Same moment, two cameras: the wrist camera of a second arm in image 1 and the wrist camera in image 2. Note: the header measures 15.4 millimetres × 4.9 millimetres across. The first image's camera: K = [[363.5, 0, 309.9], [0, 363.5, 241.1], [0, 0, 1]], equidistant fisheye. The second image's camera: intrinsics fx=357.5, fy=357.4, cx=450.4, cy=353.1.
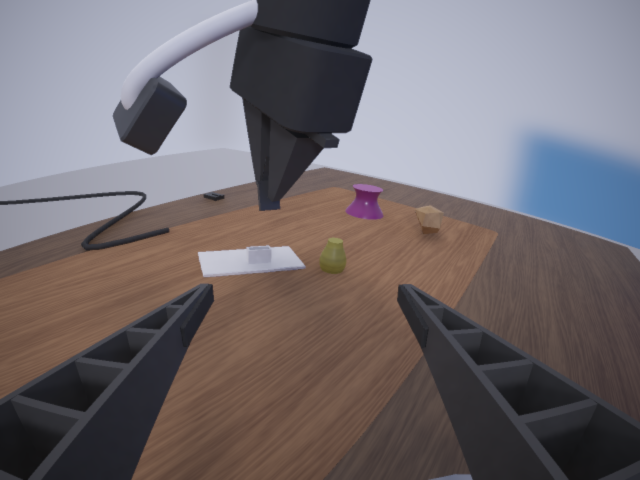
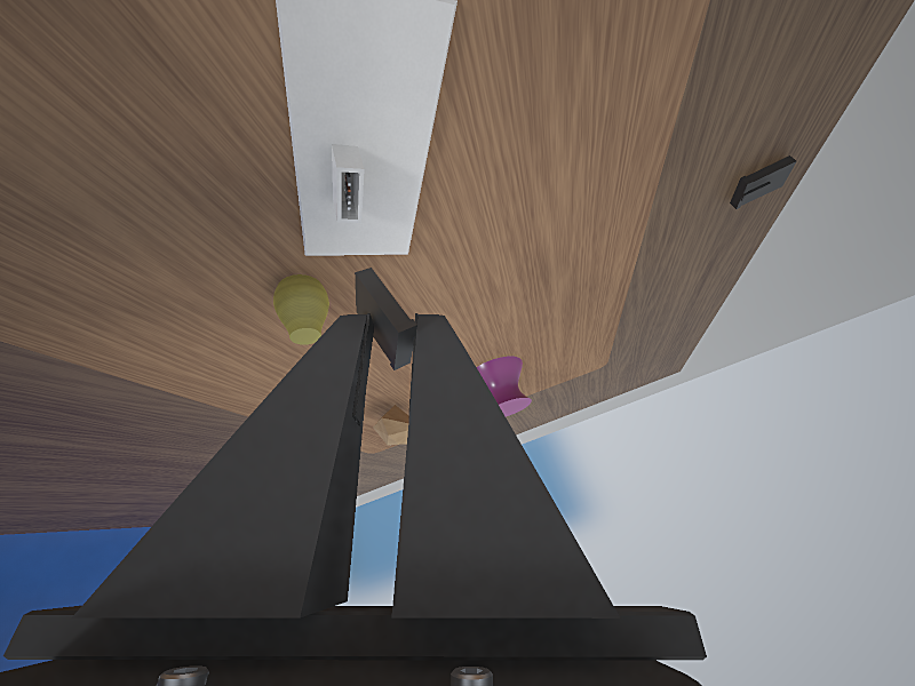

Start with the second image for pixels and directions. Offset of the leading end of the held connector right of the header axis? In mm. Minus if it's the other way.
-2
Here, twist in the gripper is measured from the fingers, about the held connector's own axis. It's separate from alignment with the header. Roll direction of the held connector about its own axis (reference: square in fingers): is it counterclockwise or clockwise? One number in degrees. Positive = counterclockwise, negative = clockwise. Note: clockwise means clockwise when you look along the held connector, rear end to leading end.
-13.6
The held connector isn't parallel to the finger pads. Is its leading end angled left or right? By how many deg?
left, 34.7°
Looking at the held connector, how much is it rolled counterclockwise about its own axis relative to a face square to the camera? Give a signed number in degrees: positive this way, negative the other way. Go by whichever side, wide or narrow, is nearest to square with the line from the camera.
-23.4
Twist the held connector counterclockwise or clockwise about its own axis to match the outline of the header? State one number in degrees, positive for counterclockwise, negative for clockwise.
-2.3
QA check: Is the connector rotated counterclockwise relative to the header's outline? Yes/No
Yes
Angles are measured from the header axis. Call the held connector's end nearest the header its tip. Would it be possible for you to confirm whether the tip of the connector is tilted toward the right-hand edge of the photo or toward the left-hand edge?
It is tilted toward the left-hand edge.
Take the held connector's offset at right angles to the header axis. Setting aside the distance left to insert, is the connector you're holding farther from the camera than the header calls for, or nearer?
Farther
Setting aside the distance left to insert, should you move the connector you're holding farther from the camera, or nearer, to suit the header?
Nearer
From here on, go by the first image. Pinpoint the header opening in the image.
(259, 248)
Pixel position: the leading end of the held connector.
(269, 210)
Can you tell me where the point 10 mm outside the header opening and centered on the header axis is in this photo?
(259, 235)
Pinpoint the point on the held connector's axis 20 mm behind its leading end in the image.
(267, 182)
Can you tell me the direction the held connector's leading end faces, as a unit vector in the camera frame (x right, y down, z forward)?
[0.07, 0.99, 0.10]
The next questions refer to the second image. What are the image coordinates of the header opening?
(350, 197)
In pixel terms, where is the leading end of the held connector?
(362, 290)
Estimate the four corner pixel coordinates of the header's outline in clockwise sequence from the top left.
(341, 171), (359, 173), (357, 219), (341, 219)
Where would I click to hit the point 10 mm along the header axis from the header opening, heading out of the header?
(355, 220)
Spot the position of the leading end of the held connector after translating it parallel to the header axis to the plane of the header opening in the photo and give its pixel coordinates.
(346, 216)
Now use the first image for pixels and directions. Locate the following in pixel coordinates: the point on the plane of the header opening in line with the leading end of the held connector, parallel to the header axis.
(267, 248)
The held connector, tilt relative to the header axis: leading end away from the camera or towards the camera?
towards
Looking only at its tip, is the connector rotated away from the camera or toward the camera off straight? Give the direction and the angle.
Toward the camera, 17.1°
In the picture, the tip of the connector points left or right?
right
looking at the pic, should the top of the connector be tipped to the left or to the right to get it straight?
right
